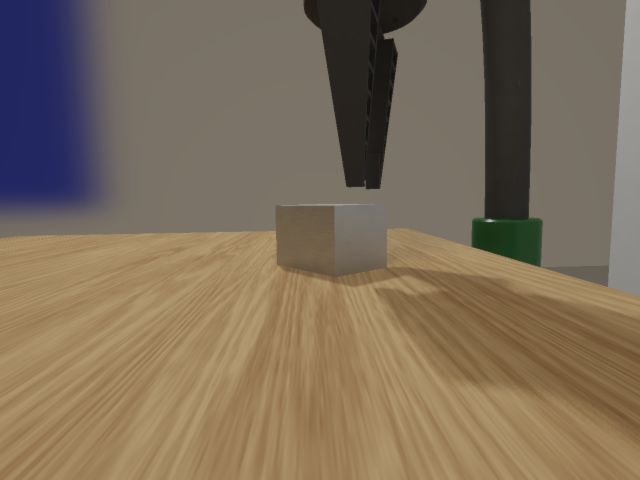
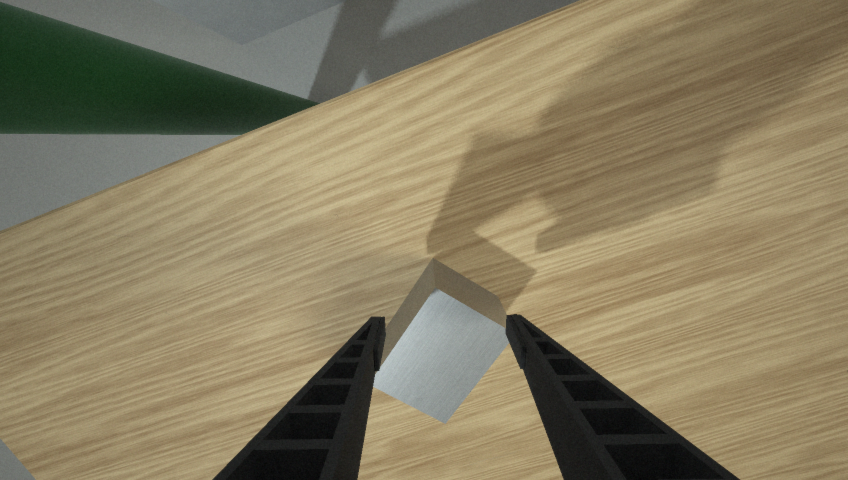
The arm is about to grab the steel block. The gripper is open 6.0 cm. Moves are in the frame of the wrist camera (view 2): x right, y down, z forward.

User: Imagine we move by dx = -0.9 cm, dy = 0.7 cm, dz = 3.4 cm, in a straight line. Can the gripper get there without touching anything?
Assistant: No.

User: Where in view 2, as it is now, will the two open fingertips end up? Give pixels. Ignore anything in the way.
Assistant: (376, 324) and (476, 322)
